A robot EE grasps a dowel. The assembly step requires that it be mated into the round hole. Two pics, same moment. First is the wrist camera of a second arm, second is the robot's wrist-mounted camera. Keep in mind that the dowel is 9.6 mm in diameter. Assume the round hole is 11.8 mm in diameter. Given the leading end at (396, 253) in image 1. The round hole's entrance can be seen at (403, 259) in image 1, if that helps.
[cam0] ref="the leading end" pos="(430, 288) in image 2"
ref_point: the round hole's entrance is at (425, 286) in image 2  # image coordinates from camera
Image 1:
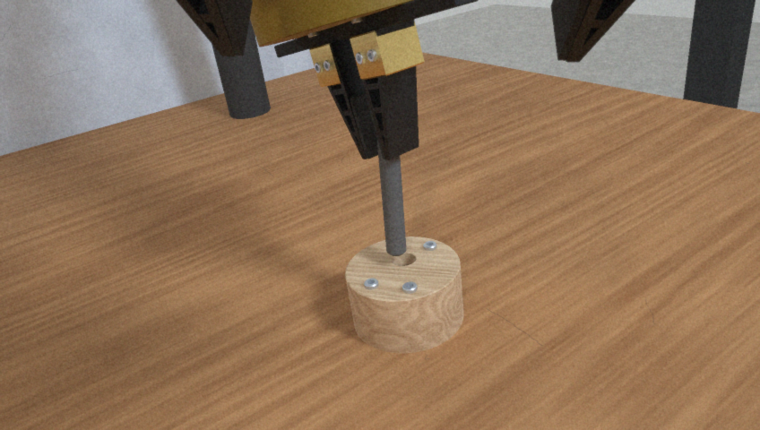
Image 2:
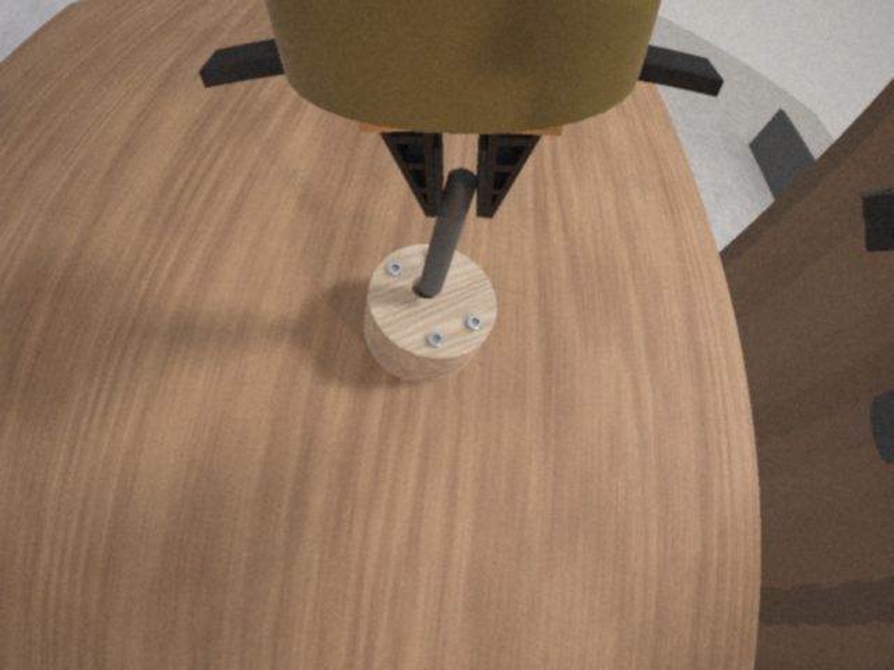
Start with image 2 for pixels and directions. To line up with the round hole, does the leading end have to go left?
yes
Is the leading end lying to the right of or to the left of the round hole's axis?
right
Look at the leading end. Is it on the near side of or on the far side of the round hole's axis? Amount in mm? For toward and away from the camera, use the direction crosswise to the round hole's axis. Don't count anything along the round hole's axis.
near side, 4 mm
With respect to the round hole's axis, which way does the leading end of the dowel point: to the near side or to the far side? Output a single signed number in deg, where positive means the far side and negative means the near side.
-4
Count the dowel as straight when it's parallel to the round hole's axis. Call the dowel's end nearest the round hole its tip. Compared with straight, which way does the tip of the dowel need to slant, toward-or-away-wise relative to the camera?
Away from the camera
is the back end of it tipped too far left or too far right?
left
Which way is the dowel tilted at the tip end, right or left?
Right
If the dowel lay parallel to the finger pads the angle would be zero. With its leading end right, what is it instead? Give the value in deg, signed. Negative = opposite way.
-12
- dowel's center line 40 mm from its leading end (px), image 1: (390, 174)
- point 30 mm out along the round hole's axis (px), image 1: (396, 204)
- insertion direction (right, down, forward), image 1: [0.12, 0.87, 0.47]
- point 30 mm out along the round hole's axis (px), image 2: (439, 244)
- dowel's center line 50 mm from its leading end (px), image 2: (456, 198)
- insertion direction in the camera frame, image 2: [-0.22, 0.42, 0.88]
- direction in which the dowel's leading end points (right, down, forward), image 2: [-0.20, 0.49, 0.85]
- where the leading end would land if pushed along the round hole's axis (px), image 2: (427, 296)
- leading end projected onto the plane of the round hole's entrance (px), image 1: (398, 263)
